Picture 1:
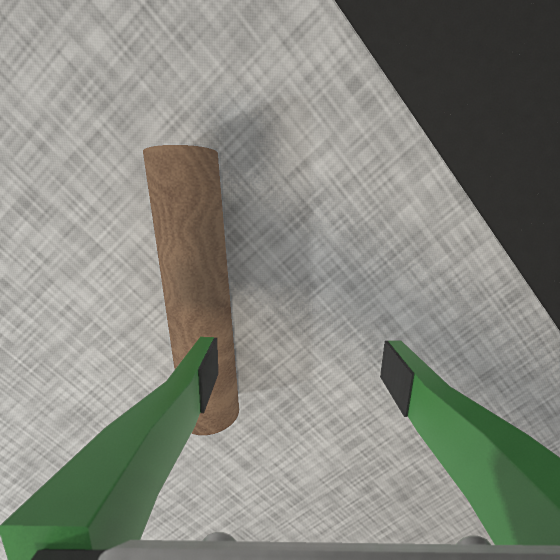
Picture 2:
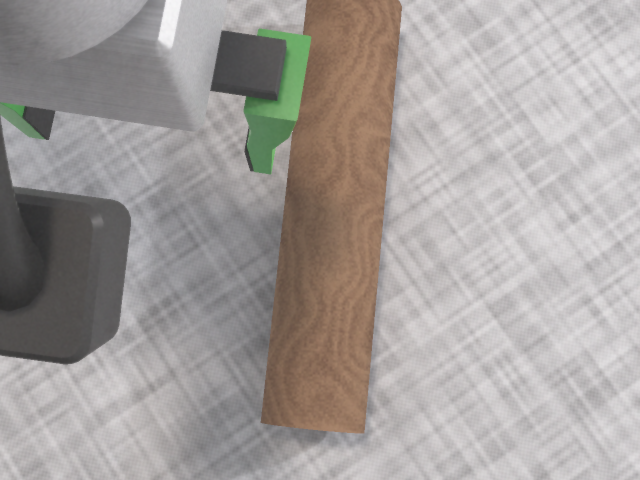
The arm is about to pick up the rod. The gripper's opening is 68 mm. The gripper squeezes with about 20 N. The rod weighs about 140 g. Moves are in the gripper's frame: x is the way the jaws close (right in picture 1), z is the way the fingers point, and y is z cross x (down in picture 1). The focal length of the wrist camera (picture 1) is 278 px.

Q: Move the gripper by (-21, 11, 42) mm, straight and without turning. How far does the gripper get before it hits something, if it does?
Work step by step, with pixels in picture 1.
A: Path of the gripper's tip: (300, 357) to (257, 335)
Height above the table: 92 mm to 50 mm
Nothing is in the way.
Answer: All the way
